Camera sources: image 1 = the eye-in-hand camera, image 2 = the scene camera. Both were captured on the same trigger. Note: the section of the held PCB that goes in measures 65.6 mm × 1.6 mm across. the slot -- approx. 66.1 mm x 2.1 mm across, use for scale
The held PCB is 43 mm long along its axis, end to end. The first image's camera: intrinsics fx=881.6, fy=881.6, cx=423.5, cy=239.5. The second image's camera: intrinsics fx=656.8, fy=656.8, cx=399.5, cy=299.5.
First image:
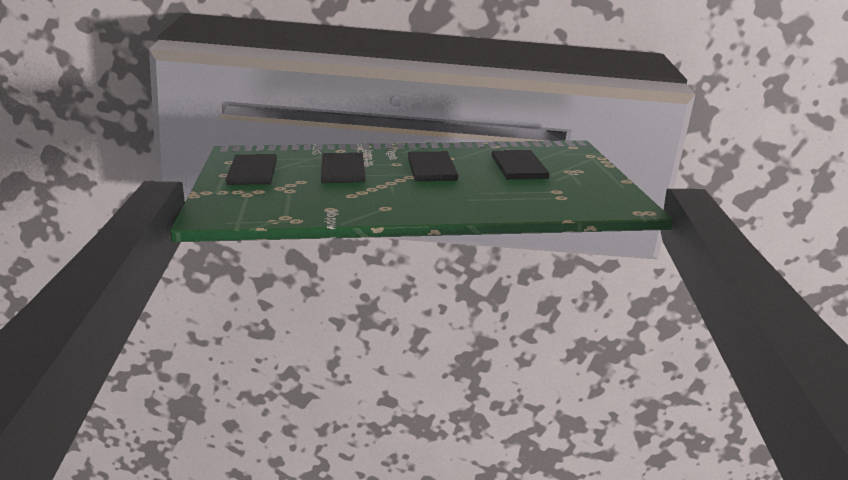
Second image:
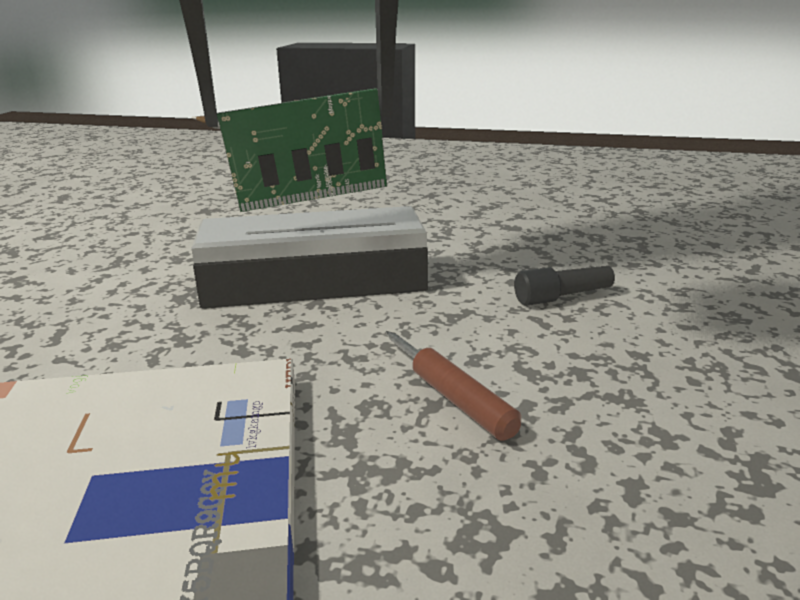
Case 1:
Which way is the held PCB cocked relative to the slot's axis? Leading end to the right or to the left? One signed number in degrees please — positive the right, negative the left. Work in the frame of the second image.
+5
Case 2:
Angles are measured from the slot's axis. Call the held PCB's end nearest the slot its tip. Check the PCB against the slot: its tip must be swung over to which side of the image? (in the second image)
Left
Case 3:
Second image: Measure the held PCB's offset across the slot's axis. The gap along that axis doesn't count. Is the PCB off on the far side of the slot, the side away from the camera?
No
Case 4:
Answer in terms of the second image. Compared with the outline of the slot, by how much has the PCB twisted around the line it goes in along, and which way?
Anticlockwise, 4°.
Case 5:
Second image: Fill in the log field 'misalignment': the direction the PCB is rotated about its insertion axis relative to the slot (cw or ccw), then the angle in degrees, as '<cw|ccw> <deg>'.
ccw 4
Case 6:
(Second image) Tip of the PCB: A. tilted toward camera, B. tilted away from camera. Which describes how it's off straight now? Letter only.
B
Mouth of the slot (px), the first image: [394, 124]
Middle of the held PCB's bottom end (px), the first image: [404, 147]
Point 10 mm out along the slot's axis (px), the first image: [392, 142]
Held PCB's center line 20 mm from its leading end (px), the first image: [413, 179]
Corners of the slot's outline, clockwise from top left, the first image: [224, 104], [563, 132], [562, 143], [224, 115]
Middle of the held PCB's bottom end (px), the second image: [314, 198]
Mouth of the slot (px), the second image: [321, 228]
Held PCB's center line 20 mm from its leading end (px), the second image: [307, 155]
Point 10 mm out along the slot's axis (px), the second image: [320, 207]
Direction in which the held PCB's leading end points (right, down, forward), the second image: [0.08, 0.83, 0.55]
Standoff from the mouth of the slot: 14 mm
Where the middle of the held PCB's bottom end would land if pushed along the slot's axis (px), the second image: [317, 229]
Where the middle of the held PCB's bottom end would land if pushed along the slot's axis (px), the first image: [406, 121]
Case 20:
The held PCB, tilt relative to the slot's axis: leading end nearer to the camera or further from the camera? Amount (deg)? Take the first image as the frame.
Further, 6 degrees
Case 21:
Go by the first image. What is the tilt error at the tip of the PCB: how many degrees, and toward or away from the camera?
6° away from the camera
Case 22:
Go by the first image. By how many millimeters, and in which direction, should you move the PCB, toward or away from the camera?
1 mm away from the camera
